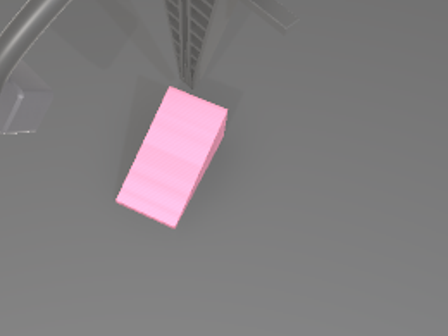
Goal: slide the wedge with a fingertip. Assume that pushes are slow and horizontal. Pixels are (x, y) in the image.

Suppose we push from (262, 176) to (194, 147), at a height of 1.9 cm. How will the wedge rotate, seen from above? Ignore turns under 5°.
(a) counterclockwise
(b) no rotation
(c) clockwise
b
